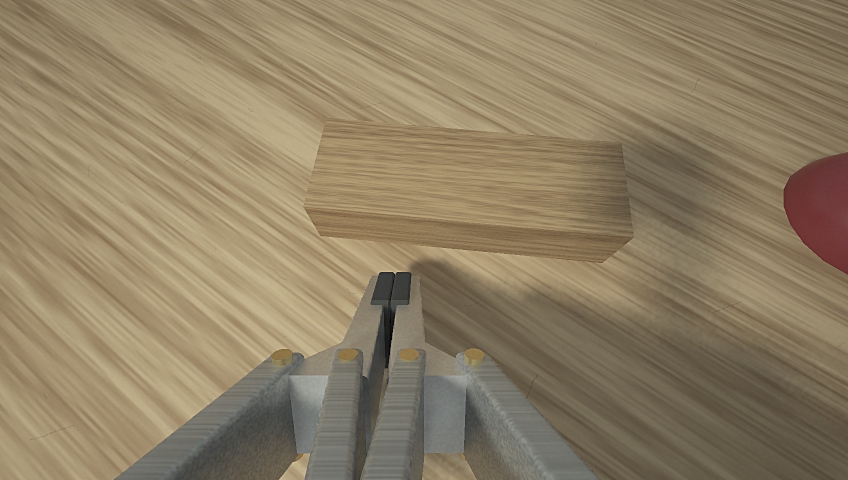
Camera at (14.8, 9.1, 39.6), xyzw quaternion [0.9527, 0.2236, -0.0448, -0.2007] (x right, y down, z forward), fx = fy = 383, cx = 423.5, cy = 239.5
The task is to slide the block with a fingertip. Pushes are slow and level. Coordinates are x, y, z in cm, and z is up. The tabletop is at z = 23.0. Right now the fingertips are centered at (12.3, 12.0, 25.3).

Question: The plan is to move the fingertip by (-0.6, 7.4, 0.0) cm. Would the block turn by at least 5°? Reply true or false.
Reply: true

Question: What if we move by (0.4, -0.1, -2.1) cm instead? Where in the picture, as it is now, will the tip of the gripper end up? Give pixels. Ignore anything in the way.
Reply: (406, 320)
